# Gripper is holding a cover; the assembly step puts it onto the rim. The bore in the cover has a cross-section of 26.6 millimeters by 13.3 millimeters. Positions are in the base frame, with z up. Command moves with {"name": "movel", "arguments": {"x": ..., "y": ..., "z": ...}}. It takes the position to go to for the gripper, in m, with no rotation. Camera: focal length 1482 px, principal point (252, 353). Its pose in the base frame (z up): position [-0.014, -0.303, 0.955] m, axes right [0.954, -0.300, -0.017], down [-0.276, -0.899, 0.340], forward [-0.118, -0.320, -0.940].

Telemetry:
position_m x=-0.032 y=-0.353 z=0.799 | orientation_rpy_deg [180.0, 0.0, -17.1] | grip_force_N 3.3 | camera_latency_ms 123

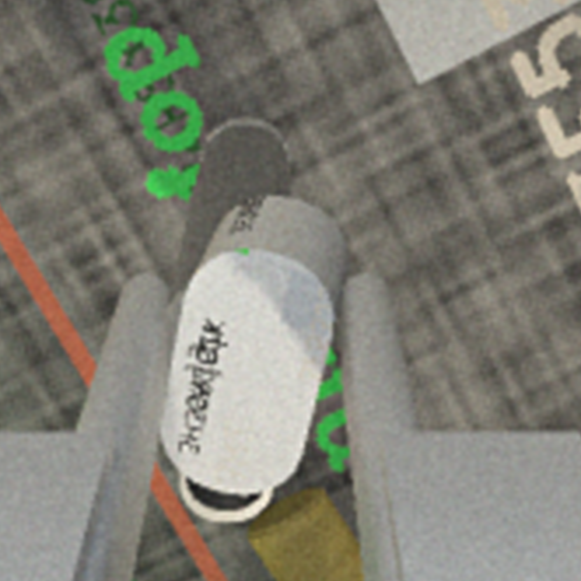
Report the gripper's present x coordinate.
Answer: -0.032 m

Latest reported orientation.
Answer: [180.0, 0.0, -17.1]

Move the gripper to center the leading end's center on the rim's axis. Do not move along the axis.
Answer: {"name": "movel", "arguments": {"x": -0.041, "y": -0.366, "z": 0.799}}
